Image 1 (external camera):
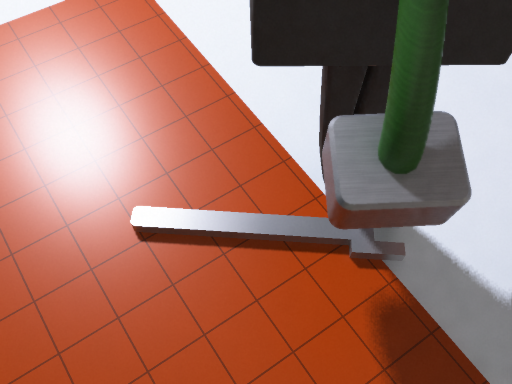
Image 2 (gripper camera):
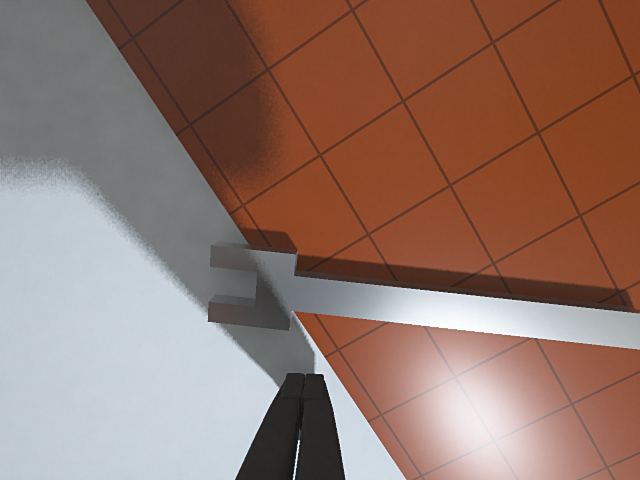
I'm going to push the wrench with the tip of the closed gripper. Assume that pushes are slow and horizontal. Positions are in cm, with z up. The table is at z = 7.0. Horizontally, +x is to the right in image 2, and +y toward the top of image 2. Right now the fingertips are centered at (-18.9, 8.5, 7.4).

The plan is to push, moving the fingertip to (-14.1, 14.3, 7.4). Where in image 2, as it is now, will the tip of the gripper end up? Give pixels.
(431, 258)

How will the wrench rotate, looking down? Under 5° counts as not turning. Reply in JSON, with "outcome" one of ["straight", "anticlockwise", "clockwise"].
{"outcome": "clockwise"}

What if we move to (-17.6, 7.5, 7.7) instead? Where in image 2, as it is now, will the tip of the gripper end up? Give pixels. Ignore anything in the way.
(336, 422)
